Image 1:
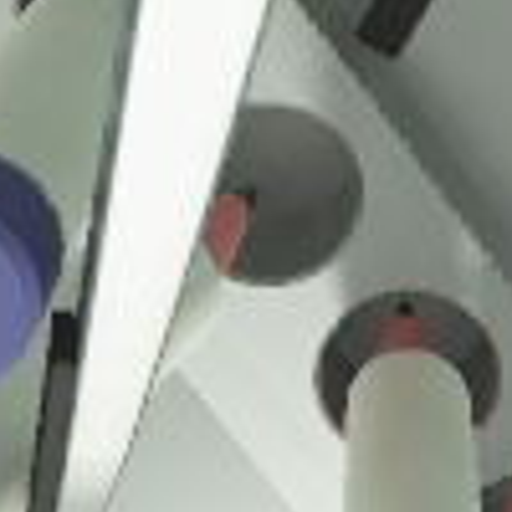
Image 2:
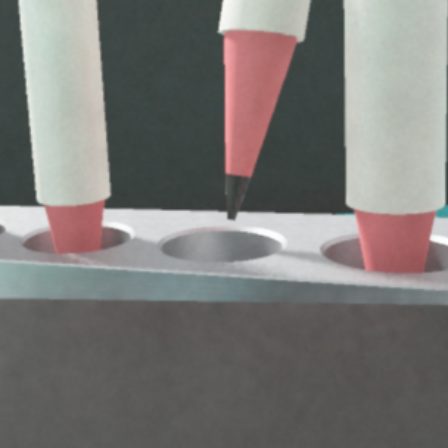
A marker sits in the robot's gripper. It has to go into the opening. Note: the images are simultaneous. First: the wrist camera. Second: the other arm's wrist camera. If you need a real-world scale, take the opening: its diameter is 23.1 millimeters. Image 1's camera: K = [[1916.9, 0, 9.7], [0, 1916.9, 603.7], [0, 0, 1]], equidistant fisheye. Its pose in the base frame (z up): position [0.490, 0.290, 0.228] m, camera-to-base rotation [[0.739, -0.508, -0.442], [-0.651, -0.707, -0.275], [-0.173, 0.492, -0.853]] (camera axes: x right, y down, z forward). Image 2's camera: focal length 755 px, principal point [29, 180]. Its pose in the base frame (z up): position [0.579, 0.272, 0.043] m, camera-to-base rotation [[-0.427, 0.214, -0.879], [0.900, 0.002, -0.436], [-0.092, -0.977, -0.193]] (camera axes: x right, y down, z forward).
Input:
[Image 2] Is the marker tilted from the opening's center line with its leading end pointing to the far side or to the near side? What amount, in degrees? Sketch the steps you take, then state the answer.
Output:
If it were straight, the marker would be seen about 75° from end-on
It's seen about 84° from end-on
Its back end leans 84 - 75 = 9° to the far side, so its leading end points to the near side
Final answer: near side, 9°
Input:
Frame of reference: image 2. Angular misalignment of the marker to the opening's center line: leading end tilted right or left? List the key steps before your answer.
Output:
Leading end at [231, 219]
30 mm back along its center line: [256, 64]
If it were straight, that would be at [224, 63]
The difference has a component of 32.2 px right
At about 5.57 px/mm, that's 32.2 / 5.57 = 5.8 mm
Its back end leans asin(5.8 / 30) = 11° that way, so its leading end points left
Final answer: left
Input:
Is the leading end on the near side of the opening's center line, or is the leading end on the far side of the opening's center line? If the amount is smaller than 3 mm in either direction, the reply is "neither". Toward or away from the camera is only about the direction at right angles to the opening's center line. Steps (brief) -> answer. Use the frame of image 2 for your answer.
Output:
Image 2: leading end at [231, 219], opening at [220, 242]
Image 1: leading end at [252, 192], opening at [265, 195]
Let g be the gap along the axis, d the offset away from image 2's camera, and s the offset to the right in image 2
s ≈ 2.2 mm
In image 2 it looks 4.3 mm out along the axis: 0.96 g + 0.29 d = 4.3
In image 1 it looks 0.0 mm out along the axis: 0.3 g + 0.82 d - 0.49 s = 0.0
Solving: g = 4.6 mm, d = -0.4 mm
Final answer: neither
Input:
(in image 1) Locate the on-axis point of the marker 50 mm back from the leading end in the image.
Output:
[99, 333]
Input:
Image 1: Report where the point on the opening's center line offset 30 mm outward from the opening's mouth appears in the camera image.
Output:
[252, 276]
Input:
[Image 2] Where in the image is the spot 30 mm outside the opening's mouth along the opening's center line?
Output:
[213, 88]
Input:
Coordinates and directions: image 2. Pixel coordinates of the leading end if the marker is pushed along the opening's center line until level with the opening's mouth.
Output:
[232, 243]
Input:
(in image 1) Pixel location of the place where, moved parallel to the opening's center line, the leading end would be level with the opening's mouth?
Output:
[255, 181]
